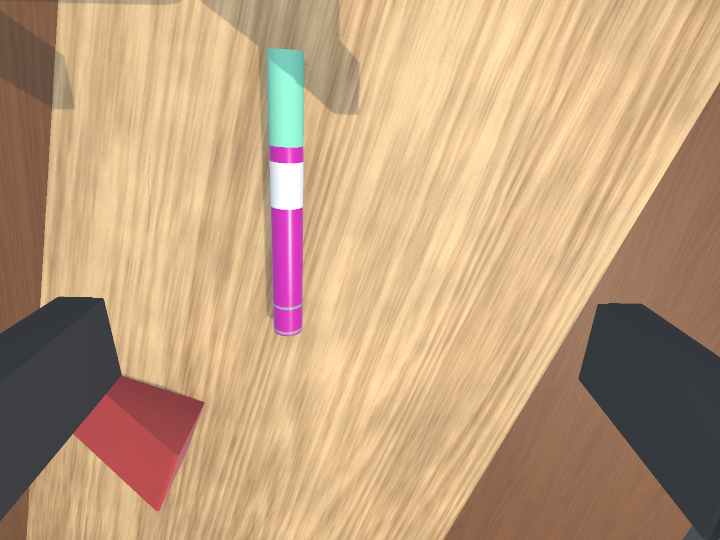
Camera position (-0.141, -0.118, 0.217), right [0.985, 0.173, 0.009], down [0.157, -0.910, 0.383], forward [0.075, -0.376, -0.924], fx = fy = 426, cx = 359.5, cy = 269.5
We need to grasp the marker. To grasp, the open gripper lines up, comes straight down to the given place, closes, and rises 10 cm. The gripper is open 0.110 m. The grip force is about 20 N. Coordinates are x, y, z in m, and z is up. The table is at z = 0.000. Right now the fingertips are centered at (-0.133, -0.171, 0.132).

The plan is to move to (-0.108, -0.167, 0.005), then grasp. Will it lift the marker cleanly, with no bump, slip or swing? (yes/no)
no

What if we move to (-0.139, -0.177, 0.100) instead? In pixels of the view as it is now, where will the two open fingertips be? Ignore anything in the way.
(148, 295) and (508, 300)

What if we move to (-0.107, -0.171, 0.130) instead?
(228, 348) and (681, 353)

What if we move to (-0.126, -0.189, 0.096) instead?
(195, 329) and (530, 333)

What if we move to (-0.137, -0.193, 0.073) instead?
(187, 302) and (477, 306)

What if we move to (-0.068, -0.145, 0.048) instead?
(386, 196) and (656, 201)

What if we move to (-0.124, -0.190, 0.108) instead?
(189, 355) and (552, 359)

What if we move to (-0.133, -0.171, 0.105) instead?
(163, 288) and (540, 292)
